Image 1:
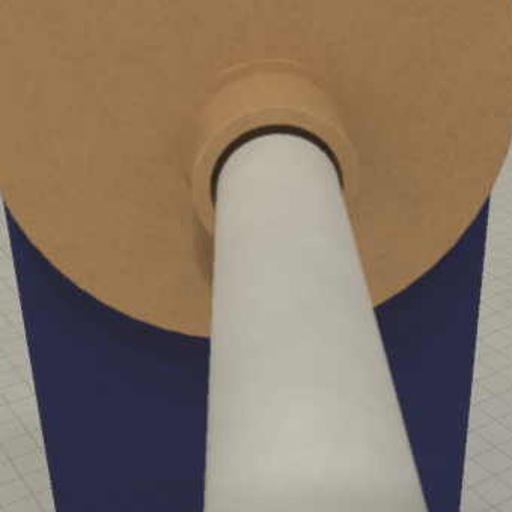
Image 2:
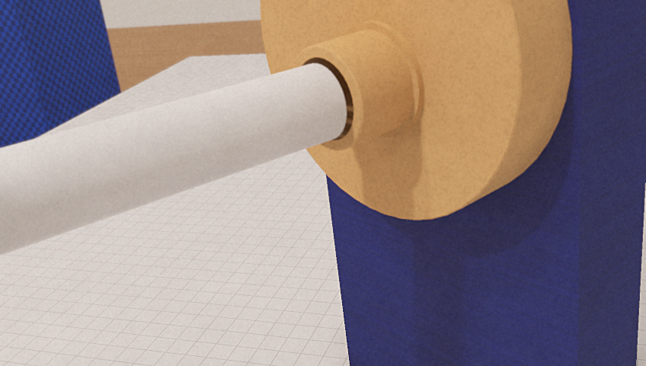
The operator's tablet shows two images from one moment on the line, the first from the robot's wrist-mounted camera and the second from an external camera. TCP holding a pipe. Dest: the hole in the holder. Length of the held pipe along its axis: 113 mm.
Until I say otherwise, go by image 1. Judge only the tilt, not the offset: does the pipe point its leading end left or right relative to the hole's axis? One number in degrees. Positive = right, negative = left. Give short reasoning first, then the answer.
Leading end at (277, 193)
50 mm back along its center line: (294, 339)
If it were straight, that would be at (305, 349)
The difference has a component of 9.8 px left
At about 7.96 px/mm, that's 9.8 / 7.96 = 1.2 mm
Its tail end leans asin(1.2 / 50) = 1° that way, so its leading end points right
Final answer: 1

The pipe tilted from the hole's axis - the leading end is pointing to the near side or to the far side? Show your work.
If it were straight, the pipe would be seen about 24° from end-on
It's seen about 22° from end-on
Its tail end leans 24 - 22 = 2° to the near side, so its leading end points to the far side
Final answer: far side

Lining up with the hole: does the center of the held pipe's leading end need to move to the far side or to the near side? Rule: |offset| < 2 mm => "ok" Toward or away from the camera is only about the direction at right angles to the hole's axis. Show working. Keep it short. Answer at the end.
Image 1: leading end at (277, 193), hole at (276, 188)
Image 2: leading end at (320, 102), hole at (324, 99)
Let g be the gap along the axis, d the offset away from image 1's camera, and s the offset to the right in image 1
s ≈ 0.1 mm
In image 1 it looks 0.9 mm out along the axis: 0.39 g + 0.92 d = 0.9
In image 2 it looks 1.1 mm out along the axis: 0.79 g + 0.13 d - 0.59 s = 1.1
Solving: g = 1.4 mm, d = 0.4 mm
Final answer: ok
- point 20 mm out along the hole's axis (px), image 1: (285, 238)
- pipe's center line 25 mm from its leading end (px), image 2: (243, 126)
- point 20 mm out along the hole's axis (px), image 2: (265, 120)
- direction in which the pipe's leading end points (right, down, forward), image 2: [0.78, -0.30, 0.55]
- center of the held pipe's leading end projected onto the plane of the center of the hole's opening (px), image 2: (324, 100)
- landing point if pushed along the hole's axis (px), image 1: (277, 189)
